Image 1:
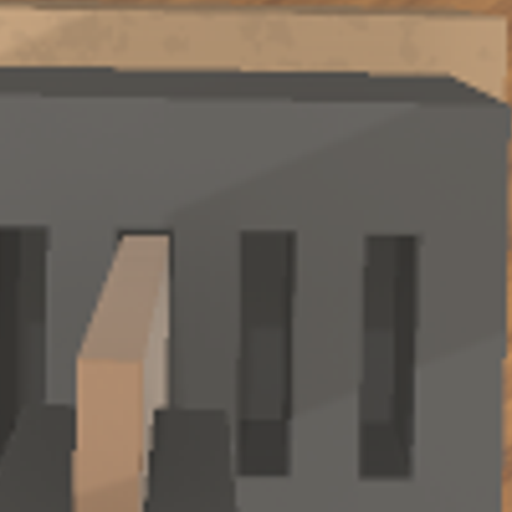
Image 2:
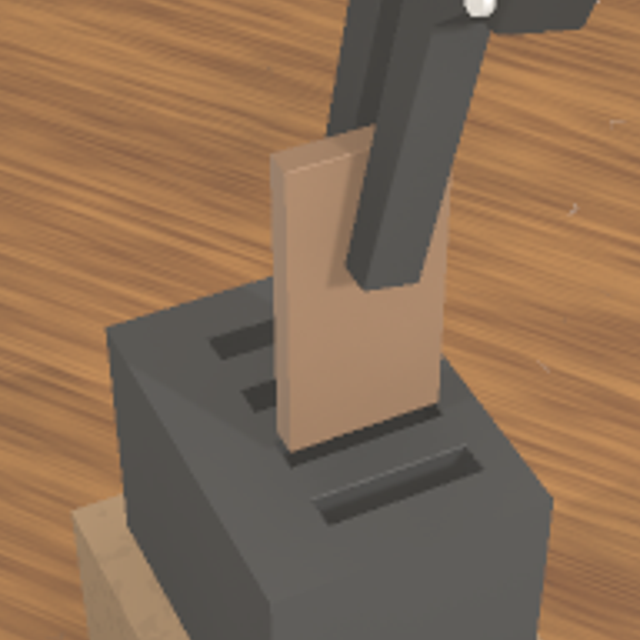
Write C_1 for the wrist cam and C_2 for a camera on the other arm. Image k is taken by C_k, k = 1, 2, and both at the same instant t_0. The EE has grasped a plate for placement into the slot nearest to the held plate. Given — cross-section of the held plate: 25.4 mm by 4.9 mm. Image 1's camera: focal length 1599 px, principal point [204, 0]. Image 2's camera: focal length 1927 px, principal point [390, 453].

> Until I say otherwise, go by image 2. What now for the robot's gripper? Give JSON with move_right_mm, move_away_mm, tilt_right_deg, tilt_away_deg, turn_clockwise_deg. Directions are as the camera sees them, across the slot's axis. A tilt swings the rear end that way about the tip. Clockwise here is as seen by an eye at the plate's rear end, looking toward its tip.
{"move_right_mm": 0.3, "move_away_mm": -0.2, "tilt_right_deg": 0, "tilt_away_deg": 0, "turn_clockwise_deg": 0}
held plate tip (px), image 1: [144, 355]
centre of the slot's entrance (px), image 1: [142, 352]
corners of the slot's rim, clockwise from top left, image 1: [118, 229], [170, 230], [166, 474], [113, 472]
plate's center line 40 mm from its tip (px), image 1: [119, 476]
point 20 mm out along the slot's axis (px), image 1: [131, 403]
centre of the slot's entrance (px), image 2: [360, 428]
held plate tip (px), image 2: [358, 417]
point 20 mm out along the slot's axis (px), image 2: [361, 333]
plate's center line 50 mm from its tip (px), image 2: [362, 157]
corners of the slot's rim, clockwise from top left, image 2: [275, 442], [426, 391], [442, 414], [291, 466]
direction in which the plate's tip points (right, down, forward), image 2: [-0.02, 0.70, 0.72]
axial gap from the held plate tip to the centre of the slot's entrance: 2 mm
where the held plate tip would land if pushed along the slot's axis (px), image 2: [358, 427]
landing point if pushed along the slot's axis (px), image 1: [145, 350]
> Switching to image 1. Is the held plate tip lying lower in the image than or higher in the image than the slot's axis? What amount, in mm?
0 mm
